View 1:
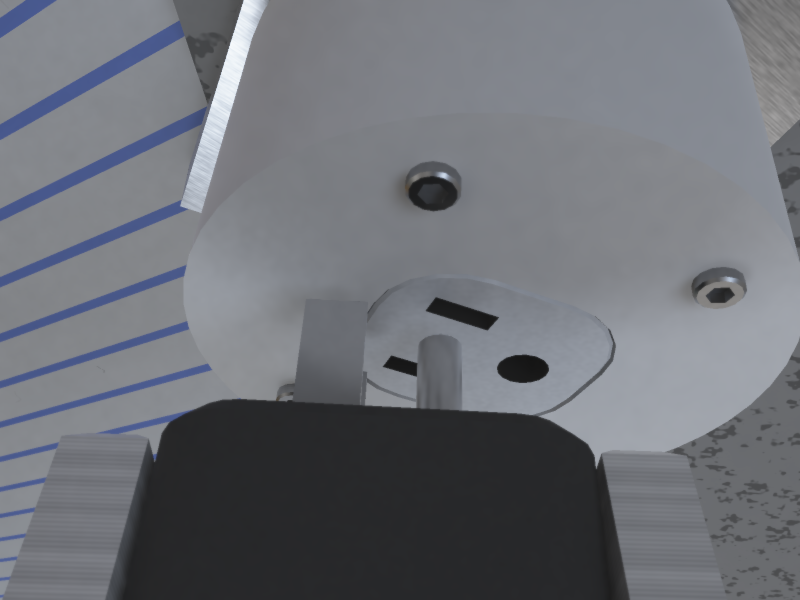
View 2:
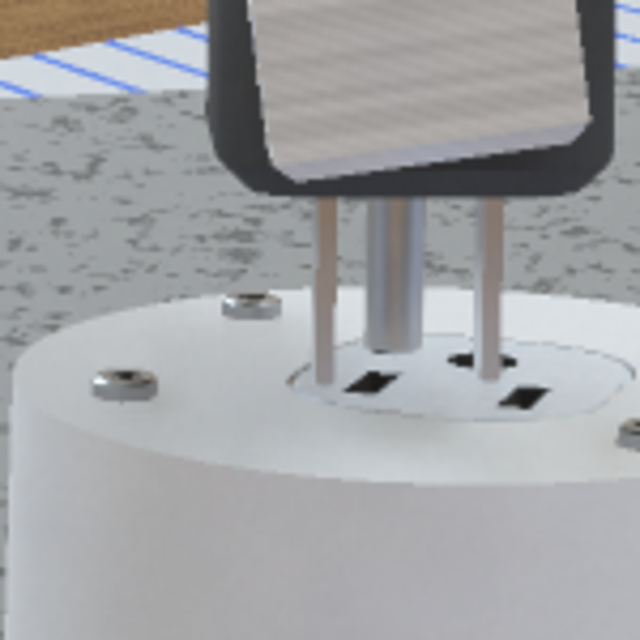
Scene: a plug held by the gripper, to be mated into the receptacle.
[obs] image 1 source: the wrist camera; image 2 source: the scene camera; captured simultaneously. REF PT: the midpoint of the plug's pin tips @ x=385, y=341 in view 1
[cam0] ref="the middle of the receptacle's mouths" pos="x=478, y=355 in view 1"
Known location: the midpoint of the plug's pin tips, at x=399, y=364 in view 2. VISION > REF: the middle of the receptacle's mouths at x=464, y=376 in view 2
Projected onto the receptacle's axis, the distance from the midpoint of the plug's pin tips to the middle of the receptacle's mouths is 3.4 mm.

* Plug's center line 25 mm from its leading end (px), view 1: x=372, y=564
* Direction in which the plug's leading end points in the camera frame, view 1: [0.04, -0.79, 0.62]
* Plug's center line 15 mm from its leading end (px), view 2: x=402, y=177
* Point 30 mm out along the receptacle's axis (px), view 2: x=481, y=17
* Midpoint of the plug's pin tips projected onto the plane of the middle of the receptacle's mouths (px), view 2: x=397, y=407
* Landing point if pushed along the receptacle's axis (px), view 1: x=388, y=315

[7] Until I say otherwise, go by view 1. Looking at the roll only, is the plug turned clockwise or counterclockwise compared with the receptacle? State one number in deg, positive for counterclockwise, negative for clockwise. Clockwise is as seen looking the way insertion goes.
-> 21

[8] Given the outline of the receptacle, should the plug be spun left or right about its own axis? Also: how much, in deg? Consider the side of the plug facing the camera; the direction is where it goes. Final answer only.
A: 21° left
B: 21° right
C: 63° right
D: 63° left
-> B

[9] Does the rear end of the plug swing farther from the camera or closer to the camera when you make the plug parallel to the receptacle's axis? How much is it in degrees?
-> Farther, 1°

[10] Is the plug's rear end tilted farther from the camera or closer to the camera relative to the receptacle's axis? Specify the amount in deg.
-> Closer, 1°

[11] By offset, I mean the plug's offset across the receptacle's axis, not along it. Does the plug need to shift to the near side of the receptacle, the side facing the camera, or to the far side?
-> far

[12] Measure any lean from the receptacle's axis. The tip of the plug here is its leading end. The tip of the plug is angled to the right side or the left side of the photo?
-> It is angled to the left side.

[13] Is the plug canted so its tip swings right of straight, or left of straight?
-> Left

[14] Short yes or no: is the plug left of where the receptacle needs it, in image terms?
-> Yes

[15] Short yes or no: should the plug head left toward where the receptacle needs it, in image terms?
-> No

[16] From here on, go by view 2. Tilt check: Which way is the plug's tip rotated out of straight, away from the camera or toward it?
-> The tip is rotated 2° toward the camera.

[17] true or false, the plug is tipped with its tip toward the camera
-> true

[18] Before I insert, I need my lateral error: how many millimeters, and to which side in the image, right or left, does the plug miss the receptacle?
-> 5.3 mm, left
